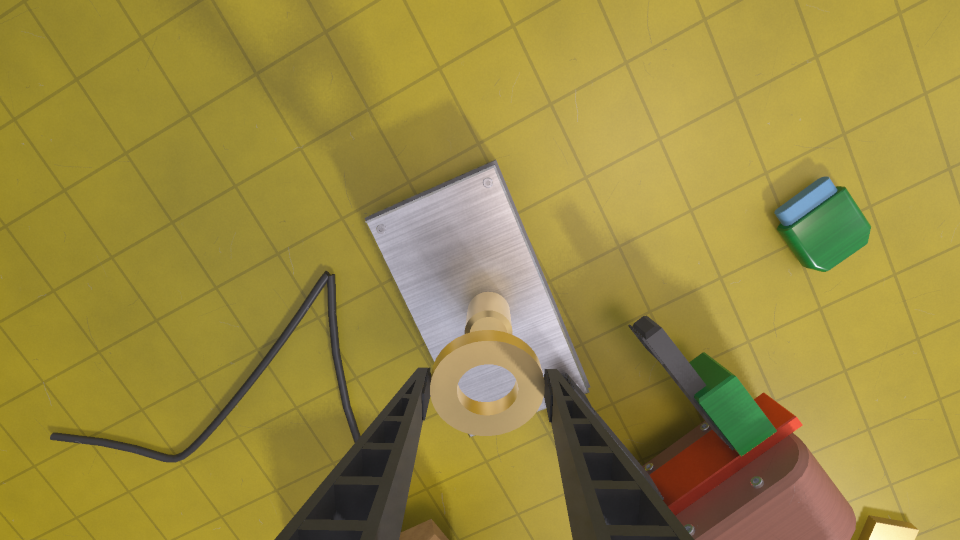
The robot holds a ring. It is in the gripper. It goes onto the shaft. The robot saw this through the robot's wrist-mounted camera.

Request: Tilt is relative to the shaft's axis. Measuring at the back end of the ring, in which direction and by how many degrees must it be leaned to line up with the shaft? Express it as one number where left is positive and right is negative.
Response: +3°
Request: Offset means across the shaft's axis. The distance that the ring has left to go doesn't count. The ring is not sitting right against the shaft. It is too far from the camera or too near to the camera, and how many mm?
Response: Too far from the camera, by 5.1 mm.
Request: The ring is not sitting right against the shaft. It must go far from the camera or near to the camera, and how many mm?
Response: Near to the camera, by 5.1 mm.
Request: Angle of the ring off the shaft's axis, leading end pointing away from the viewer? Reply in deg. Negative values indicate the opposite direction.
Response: -9
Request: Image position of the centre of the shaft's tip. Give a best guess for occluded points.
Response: x=488, y=335
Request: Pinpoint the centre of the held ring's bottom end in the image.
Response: x=486, y=377
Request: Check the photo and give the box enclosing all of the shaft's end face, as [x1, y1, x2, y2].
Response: [469, 317, 507, 352]
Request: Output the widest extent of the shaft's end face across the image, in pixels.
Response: 38
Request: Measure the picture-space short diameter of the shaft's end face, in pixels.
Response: 36
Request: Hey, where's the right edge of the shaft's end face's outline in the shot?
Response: x=507, y=335
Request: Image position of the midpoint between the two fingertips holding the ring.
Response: x=487, y=380
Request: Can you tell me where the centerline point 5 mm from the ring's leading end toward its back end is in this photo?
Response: x=487, y=386
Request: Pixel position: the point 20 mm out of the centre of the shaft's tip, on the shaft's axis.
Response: x=488, y=356
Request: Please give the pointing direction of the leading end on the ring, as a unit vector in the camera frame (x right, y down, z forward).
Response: [-0.03, -0.39, 0.92]
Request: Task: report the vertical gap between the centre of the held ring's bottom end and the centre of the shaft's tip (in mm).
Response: 26.3
